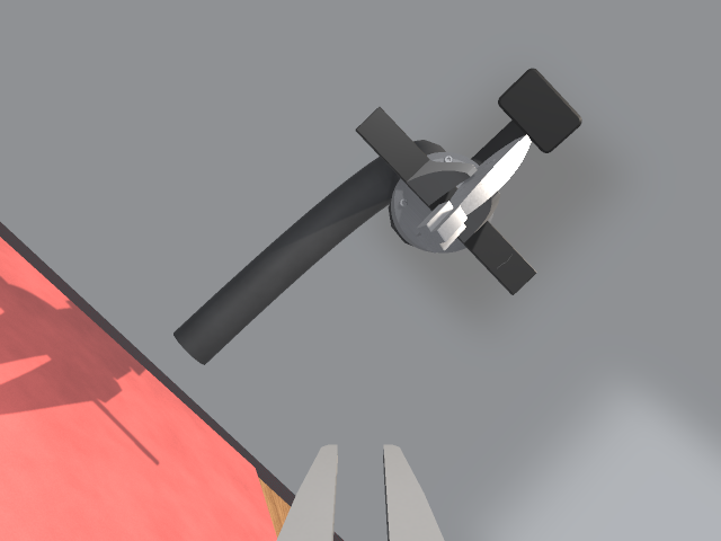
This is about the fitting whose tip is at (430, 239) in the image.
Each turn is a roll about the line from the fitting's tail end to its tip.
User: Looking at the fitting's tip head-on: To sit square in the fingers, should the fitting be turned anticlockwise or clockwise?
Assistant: anticlockwise

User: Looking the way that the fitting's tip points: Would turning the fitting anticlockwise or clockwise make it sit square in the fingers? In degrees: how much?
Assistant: 15 degrees clockwise

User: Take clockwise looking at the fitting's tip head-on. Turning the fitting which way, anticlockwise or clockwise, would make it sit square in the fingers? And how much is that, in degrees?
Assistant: 15 degrees anticlockwise

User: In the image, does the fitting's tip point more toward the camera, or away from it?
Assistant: toward

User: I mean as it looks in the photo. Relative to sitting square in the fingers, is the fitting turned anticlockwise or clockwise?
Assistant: clockwise
